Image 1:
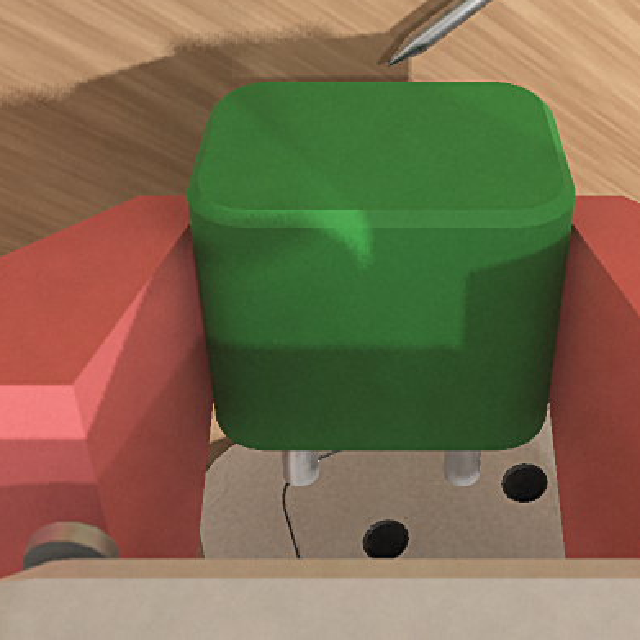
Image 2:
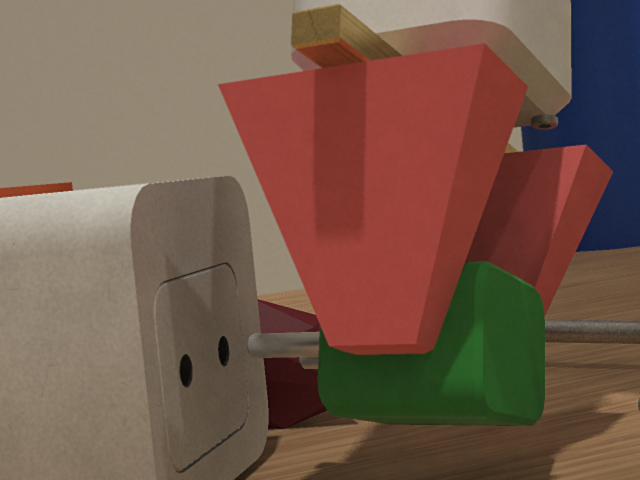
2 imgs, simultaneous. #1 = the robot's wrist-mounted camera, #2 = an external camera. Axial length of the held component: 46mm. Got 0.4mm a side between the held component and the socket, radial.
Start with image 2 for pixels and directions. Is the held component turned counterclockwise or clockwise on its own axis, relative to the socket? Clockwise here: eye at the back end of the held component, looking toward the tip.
Clockwise
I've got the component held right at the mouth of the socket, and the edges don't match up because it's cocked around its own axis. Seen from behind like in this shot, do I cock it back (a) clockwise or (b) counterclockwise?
b
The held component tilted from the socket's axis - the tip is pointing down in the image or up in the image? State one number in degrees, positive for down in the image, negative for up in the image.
-1.5
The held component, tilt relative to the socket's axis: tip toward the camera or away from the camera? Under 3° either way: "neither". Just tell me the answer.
Away
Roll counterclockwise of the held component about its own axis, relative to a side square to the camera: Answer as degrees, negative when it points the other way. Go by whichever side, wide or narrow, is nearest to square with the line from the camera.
-7.3
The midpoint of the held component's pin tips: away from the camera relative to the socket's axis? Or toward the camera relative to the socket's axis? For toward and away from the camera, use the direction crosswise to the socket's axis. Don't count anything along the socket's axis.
Away
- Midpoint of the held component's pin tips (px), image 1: (381, 474)
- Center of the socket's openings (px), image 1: (455, 511)
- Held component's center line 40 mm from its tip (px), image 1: (381, 194)
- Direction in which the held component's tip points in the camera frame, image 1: [0.00, 0.83, 0.56]
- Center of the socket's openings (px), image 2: (205, 360)
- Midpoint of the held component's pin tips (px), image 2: (278, 352)
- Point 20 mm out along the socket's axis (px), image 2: (310, 355)
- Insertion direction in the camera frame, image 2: [-0.96, 0.08, 0.27]
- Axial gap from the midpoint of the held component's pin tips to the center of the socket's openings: 11.7 mm
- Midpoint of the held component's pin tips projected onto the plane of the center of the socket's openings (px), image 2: (220, 355)
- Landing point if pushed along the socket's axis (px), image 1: (399, 531)
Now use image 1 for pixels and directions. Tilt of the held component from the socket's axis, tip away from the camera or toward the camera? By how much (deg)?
Toward, 0.6°
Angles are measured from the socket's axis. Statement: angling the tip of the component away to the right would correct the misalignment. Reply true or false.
true
